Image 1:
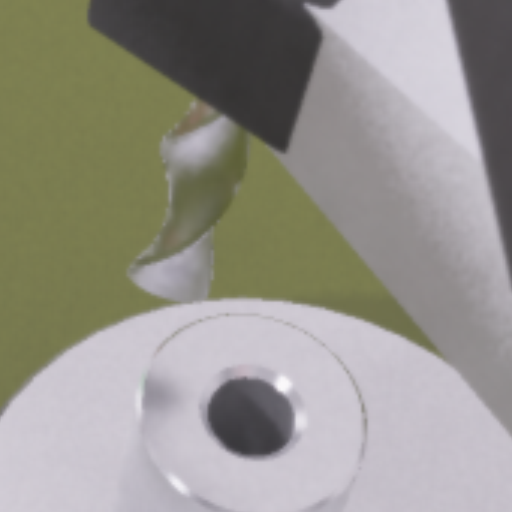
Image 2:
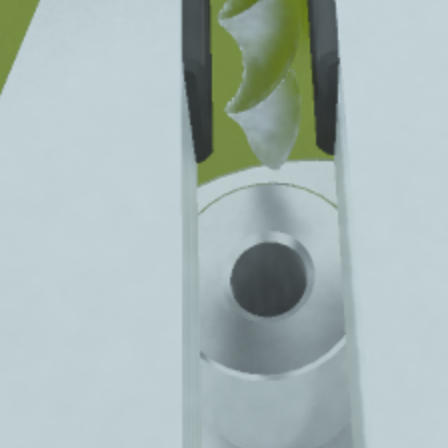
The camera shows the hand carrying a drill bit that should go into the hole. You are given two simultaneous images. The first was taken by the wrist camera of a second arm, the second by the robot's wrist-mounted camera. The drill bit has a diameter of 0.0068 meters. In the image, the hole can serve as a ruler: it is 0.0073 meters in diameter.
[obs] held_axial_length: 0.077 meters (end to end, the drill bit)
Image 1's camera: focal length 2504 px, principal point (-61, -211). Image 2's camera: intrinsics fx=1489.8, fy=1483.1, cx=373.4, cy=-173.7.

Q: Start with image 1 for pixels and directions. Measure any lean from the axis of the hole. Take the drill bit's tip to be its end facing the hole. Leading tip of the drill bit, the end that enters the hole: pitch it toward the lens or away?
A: Away

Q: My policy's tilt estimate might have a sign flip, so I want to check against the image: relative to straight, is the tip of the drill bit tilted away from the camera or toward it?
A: The tip is tilted toward the camera.

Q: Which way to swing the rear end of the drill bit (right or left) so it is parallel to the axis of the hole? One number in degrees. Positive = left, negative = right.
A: 2

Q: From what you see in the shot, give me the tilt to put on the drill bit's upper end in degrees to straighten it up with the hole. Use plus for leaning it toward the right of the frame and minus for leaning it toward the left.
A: -2°

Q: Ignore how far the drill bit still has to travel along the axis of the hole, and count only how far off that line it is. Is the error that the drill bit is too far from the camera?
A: Yes

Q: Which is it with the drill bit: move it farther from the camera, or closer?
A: Move it closer to the camera, 4 mm.

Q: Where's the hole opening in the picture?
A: (252, 411)

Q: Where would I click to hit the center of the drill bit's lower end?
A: (167, 282)

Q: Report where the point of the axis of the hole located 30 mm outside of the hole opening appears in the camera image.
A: (313, 204)

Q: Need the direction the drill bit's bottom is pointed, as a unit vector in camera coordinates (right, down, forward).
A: [-0.09, 0.70, 0.71]

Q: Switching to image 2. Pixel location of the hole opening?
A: (268, 276)

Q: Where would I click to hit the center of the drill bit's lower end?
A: (264, 138)

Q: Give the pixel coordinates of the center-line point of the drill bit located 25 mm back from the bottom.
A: (259, 8)

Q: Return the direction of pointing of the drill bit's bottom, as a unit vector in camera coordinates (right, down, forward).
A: [-0.04, 0.58, 0.81]

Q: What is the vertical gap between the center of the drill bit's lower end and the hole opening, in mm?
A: 8 mm

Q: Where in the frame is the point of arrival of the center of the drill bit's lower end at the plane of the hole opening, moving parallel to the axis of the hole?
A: (269, 174)

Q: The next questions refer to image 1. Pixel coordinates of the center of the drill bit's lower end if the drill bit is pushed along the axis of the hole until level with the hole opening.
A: (155, 336)

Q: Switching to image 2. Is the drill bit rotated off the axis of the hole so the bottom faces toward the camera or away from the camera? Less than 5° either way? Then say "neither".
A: neither

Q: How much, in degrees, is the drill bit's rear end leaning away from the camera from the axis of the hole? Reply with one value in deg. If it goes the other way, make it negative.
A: -1
